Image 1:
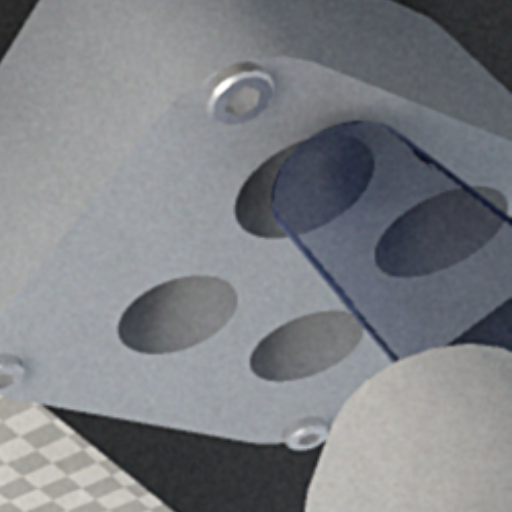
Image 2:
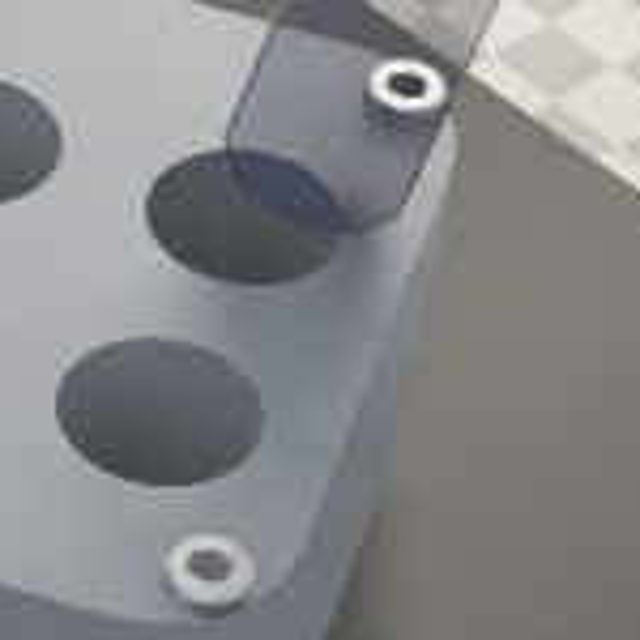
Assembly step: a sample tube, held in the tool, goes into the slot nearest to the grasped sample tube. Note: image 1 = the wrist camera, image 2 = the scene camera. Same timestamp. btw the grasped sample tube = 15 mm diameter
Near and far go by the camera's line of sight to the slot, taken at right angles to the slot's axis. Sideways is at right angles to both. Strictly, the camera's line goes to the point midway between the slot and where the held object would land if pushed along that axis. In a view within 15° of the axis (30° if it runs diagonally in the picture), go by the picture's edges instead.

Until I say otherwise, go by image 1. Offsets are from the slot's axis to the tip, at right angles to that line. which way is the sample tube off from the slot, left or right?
right
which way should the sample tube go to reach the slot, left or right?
left
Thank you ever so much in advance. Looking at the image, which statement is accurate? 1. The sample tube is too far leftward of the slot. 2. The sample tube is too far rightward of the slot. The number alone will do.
2
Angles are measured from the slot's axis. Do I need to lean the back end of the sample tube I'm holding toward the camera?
No.
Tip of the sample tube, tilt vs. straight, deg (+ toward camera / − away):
-15.0°
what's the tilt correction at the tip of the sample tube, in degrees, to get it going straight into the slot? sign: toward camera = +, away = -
+15.0°
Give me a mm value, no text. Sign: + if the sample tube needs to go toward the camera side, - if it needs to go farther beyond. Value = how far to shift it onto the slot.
-3.1
